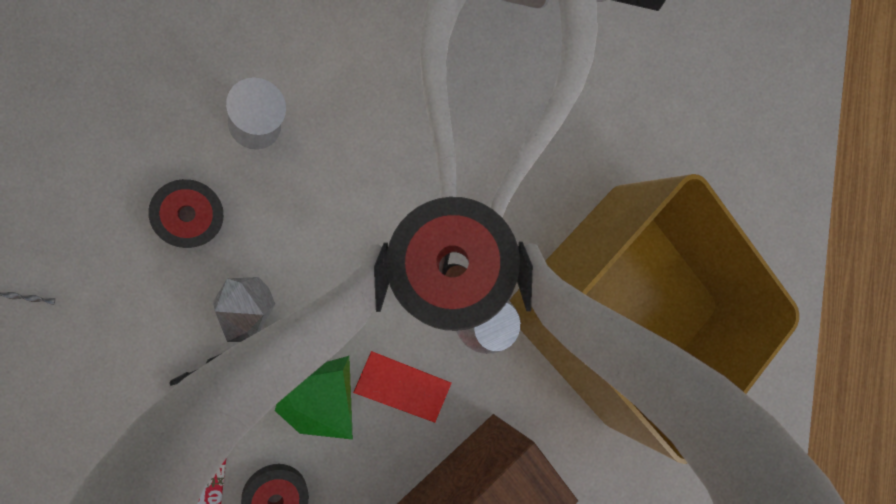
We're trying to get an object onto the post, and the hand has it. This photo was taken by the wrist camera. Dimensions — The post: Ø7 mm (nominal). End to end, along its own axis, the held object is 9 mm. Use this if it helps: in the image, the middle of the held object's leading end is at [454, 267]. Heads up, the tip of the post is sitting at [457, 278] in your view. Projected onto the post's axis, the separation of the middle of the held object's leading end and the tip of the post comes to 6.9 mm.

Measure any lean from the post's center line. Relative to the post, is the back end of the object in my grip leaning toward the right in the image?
No
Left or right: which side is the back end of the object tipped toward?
Left
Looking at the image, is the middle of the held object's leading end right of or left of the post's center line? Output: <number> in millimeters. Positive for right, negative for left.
-1
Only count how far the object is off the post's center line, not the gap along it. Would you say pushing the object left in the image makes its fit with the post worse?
Yes
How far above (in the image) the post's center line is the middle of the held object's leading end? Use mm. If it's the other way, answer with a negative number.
2
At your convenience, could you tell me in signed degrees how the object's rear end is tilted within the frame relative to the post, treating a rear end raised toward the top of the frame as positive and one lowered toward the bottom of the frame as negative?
+5°
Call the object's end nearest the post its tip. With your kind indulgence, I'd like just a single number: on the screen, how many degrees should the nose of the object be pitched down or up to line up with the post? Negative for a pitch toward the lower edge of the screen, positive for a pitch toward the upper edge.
+5°
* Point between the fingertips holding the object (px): [453, 262]
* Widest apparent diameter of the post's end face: 26 px
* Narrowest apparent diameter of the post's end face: 26 px
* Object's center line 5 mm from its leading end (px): [453, 264]
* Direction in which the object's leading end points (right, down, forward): [0.05, 0.19, 0.98]
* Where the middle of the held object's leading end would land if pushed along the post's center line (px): [453, 269]
